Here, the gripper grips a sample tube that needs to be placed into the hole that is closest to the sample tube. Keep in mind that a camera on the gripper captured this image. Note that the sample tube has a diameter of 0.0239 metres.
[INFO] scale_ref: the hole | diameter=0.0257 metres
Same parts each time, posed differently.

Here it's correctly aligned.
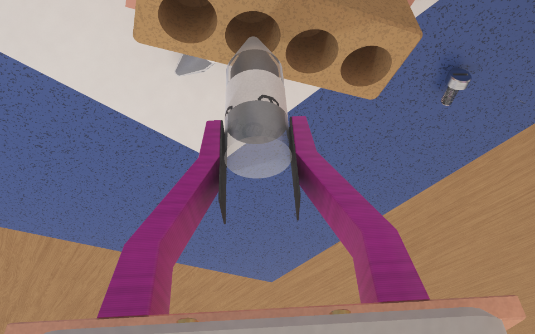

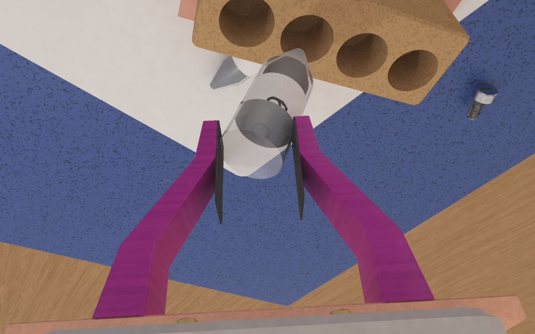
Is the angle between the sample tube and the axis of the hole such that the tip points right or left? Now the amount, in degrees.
20° right
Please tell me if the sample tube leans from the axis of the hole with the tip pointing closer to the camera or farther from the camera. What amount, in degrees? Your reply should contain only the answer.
5° farther
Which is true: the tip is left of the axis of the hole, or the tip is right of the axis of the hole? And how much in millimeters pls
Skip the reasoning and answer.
5.0 mm left
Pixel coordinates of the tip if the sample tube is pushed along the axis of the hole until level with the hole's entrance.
(296, 40)
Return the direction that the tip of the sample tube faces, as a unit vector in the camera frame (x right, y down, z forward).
[0.30, -0.71, 0.64]

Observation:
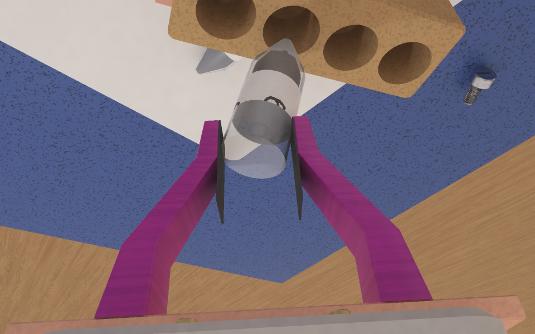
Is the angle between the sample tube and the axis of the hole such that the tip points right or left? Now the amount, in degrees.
14° right
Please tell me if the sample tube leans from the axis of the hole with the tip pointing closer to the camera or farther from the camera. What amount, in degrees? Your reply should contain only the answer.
3° farther
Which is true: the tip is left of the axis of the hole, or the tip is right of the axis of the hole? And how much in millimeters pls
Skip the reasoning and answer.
3.0 mm left
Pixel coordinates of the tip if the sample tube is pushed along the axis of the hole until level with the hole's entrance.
(286, 42)
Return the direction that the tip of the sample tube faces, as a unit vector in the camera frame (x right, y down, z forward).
[0.20, -0.78, 0.60]

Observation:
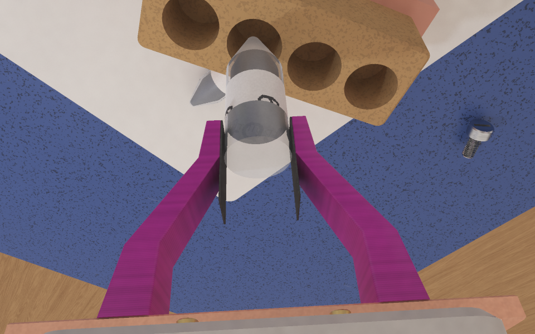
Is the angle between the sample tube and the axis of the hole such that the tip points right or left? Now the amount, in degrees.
8° left
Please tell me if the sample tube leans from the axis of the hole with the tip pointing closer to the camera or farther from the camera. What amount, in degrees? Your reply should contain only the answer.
9° closer
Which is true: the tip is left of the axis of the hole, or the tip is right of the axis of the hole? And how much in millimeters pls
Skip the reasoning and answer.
0.9 mm left
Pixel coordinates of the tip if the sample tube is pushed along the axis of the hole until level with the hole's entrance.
(253, 41)
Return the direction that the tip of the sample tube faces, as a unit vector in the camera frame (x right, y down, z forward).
[-0.05, -0.80, 0.60]

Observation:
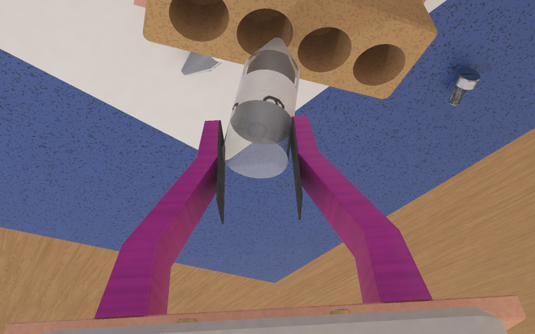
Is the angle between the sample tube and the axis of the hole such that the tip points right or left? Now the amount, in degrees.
10° right
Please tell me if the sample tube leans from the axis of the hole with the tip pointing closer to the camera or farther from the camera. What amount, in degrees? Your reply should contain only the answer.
1° farther
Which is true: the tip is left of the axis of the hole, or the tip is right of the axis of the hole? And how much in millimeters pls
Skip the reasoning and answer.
5.3 mm right
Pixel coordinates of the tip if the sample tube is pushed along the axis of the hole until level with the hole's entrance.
(277, 39)
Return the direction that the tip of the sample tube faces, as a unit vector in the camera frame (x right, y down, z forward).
[0.13, -0.79, 0.60]

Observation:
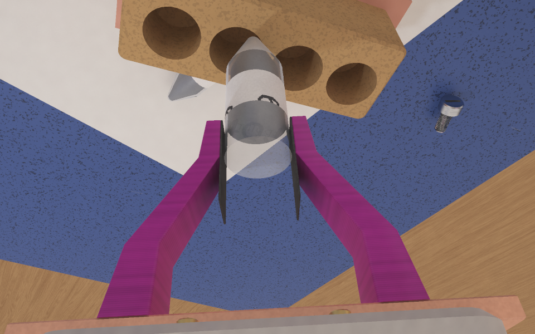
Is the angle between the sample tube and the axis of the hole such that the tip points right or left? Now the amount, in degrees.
1° left
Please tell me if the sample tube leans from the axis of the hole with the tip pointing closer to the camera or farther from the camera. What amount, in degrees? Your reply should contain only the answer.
5° closer
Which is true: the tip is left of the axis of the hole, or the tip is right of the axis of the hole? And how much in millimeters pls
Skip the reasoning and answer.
7.5 mm right
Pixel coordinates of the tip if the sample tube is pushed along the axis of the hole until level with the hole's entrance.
(253, 41)
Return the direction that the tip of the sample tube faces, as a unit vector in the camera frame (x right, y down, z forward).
[-0.05, -0.80, 0.60]

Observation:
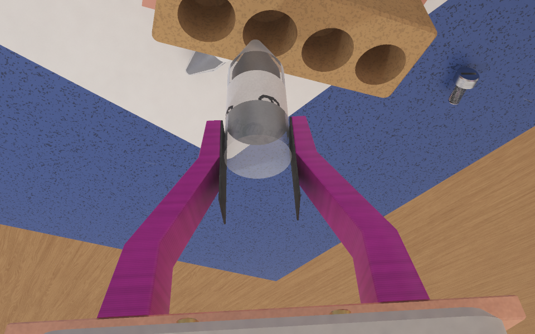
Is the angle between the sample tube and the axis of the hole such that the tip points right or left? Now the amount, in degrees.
1° right
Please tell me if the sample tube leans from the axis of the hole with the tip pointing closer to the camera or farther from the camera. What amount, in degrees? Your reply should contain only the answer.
2° farther
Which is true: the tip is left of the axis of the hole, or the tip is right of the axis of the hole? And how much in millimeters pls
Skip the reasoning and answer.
7.1 mm left
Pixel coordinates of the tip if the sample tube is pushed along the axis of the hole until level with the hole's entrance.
(255, 36)
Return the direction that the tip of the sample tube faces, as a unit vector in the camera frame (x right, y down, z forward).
[-0.03, -0.78, 0.63]

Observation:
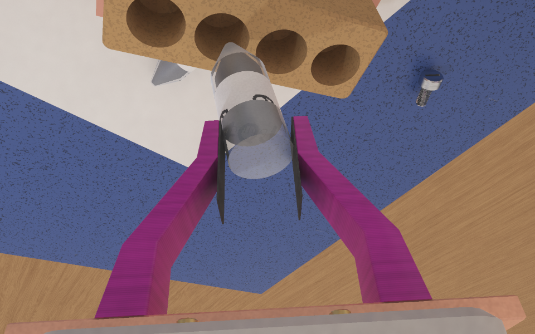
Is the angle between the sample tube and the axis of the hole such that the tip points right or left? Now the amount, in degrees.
7° left
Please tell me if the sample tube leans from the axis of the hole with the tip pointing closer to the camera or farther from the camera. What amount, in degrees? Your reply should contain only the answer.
0°
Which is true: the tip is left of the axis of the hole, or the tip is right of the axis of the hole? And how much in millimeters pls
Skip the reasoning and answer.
3.5 mm right
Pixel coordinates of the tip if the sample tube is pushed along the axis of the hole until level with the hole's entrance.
(229, 38)
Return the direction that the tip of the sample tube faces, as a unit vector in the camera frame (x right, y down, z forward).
[-0.22, -0.75, 0.62]
